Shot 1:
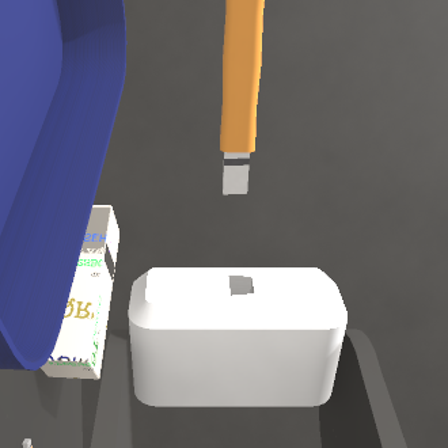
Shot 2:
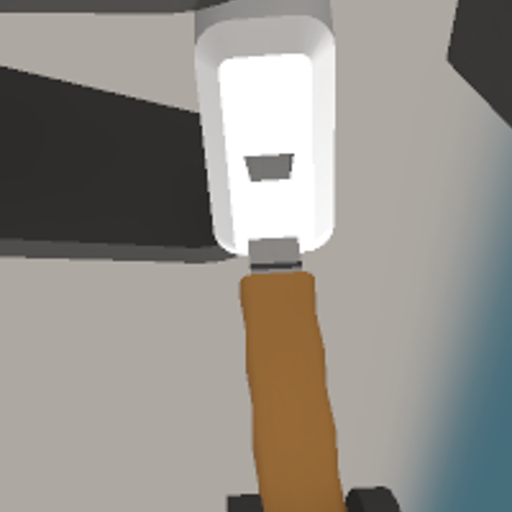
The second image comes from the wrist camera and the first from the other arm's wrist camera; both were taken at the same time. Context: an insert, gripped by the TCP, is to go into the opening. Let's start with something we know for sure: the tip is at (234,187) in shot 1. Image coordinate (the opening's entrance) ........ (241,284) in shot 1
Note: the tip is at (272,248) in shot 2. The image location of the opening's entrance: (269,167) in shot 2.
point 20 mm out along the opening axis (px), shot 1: (252,132)
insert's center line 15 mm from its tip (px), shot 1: (242,46)
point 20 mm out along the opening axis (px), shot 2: (275,311)
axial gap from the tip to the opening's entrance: 13.6 mm
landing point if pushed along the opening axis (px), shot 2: (268,154)
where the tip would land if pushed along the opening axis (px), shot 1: (229,285)

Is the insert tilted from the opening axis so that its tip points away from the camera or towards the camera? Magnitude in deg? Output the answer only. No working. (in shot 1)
towards, 3 deg

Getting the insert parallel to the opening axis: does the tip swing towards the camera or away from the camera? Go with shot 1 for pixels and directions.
away

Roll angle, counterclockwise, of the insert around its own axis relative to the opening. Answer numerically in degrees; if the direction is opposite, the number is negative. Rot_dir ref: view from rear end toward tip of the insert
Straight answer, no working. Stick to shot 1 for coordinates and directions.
-3

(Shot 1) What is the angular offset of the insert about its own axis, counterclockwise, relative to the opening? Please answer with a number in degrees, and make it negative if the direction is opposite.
-3

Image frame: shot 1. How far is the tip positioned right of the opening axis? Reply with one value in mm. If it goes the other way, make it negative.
-1.6

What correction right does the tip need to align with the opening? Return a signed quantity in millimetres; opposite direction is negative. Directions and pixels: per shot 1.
1.6

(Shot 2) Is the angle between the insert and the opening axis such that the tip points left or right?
left

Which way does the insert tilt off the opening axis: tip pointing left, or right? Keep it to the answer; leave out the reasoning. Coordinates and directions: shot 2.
left
